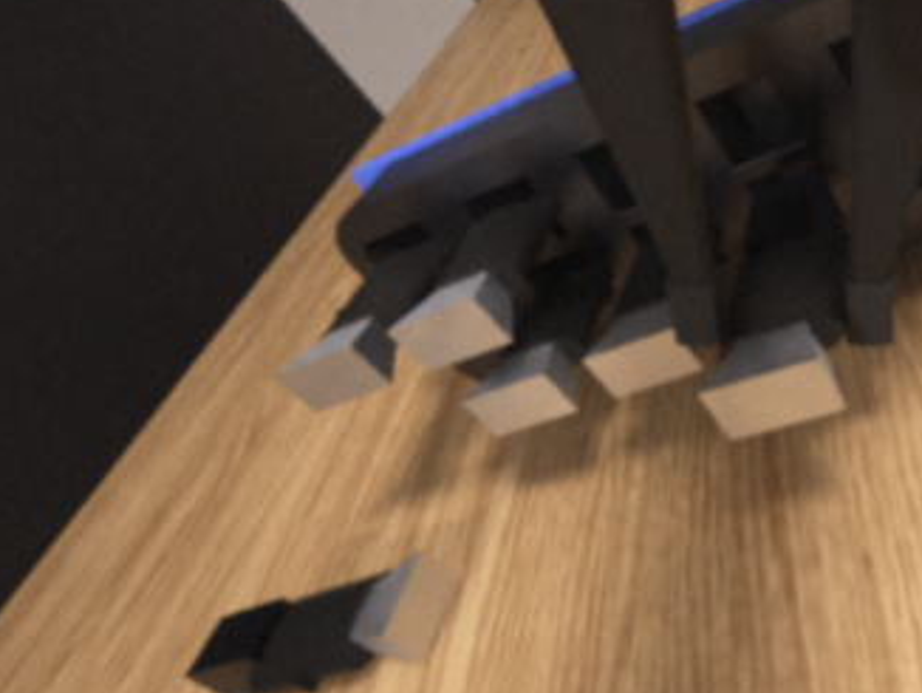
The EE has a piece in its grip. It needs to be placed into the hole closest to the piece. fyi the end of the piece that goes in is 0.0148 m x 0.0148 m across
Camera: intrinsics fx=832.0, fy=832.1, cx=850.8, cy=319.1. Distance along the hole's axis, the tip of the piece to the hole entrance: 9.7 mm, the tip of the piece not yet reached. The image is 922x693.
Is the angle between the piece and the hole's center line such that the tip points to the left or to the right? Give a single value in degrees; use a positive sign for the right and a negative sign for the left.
+1
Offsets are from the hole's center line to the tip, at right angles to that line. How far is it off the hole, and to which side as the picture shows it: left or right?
1.4 mm to the right
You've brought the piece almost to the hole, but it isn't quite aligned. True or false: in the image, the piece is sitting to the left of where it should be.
False
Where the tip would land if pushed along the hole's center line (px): (802, 184)
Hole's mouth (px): (794, 201)
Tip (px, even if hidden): (799, 207)
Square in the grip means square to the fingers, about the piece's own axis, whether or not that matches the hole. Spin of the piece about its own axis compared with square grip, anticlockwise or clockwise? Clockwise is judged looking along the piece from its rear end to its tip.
Anticlockwise
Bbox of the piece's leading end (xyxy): [755, 170, 842, 243]
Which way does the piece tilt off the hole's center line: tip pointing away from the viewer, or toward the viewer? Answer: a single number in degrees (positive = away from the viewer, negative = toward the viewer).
+1
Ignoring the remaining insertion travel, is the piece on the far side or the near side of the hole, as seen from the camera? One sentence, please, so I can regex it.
It is on the near side.
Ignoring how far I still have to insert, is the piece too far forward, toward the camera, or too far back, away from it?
It's too far forward.
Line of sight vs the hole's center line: 33°
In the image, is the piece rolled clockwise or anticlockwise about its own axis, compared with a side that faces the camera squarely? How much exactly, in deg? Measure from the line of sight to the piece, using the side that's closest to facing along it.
Anticlockwise, 32°
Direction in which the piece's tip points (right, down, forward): [0.03, -0.64, 0.77]
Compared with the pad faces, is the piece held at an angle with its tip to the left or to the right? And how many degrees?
Right, 2°
